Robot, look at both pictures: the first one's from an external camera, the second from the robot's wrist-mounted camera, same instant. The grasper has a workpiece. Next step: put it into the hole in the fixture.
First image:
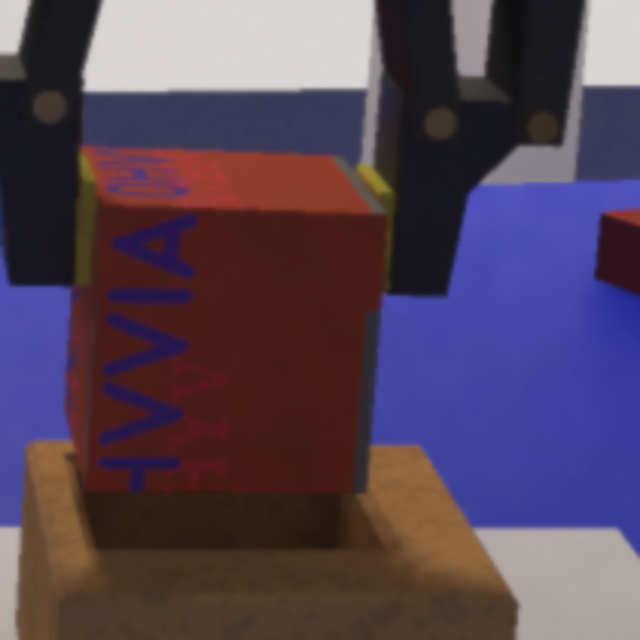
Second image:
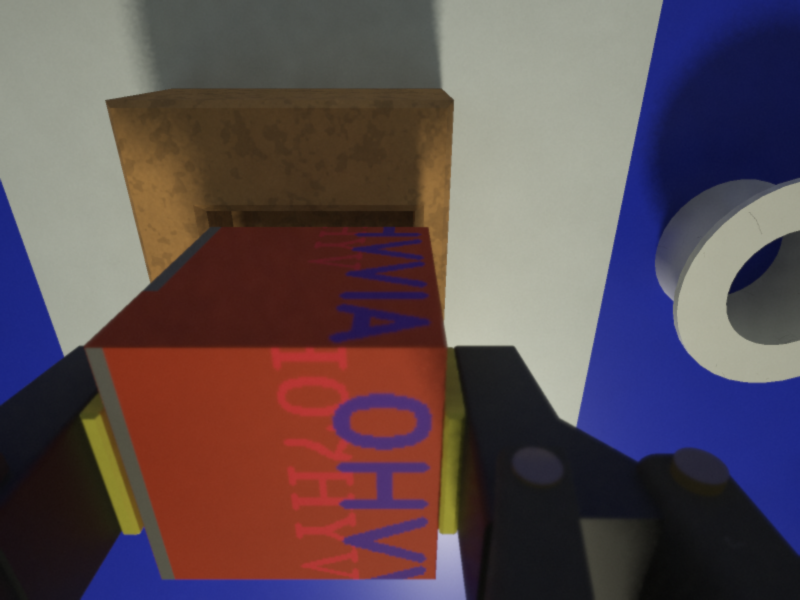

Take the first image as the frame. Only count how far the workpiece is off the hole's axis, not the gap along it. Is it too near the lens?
Yes
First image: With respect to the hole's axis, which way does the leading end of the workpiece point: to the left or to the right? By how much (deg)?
0.0°
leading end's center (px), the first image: (211,450)
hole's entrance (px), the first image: (228,500)
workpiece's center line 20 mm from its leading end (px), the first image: (219,320)
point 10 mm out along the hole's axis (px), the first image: (232,435)
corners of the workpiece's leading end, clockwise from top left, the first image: (63,410), (324,414), (367,493), (84,491)
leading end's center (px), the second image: (326,322)
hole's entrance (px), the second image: (317,307)
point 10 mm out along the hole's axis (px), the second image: (309,330)
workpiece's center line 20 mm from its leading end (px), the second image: (310,381)
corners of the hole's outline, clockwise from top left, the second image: (203,213), (415,213), (412,386), (234,386)
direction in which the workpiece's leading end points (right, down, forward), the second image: [0.00, -0.45, 0.89]
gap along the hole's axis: 8 mm
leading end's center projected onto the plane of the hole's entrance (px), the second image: (331,304)
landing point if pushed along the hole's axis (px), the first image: (207,501)
